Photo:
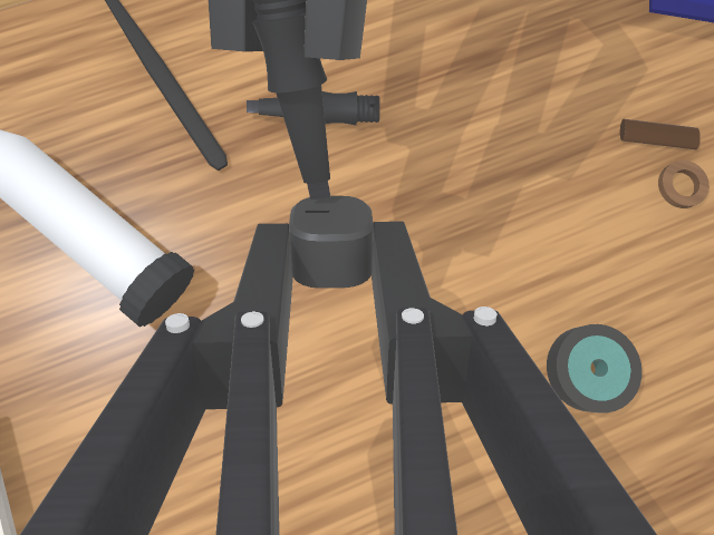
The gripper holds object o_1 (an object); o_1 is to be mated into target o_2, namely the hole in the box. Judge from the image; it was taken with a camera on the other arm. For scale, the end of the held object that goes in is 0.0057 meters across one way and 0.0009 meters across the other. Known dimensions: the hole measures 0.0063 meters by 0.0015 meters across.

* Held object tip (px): (320, 197)
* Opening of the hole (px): (317, 211)
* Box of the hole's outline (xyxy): [305, 210, 329, 212]
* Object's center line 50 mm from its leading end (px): (281, 5)
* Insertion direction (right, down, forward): [-0.01, 0.83, 0.55]
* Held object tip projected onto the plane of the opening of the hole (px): (320, 205)

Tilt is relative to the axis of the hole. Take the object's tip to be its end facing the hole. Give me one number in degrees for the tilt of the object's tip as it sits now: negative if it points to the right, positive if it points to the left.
-9°

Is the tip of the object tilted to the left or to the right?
The tip is tilted to the right.

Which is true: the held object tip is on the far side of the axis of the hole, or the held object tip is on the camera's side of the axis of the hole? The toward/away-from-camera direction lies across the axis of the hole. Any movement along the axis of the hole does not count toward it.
Far side

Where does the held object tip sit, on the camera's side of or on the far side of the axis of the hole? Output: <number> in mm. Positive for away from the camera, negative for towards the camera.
+4

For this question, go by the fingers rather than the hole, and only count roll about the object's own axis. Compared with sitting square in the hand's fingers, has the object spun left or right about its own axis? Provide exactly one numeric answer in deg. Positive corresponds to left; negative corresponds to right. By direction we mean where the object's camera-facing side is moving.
-15

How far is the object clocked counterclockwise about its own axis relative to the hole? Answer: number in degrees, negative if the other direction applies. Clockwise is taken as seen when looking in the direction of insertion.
-2

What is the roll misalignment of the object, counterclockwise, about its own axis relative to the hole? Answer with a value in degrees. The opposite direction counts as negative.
-2
